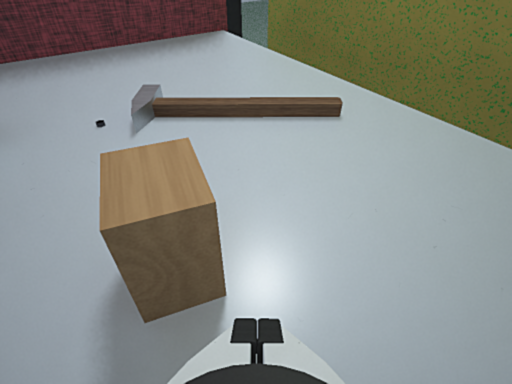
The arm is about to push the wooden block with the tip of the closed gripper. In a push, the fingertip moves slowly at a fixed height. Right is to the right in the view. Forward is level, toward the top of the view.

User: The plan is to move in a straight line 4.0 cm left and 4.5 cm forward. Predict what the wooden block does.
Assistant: It slides along with almost no turn.
